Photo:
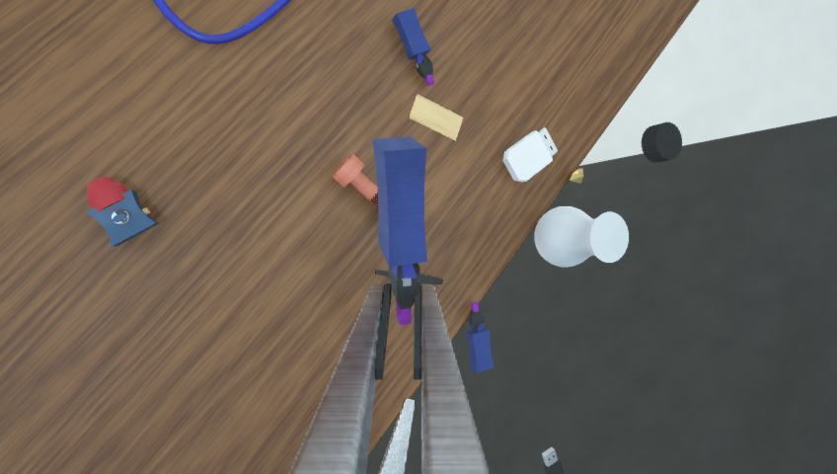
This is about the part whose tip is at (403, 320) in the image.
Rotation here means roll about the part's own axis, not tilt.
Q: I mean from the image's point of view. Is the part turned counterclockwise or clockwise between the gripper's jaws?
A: Counterclockwise

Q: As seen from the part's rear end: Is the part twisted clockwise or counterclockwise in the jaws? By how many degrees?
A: Counterclockwise, 16 degrees
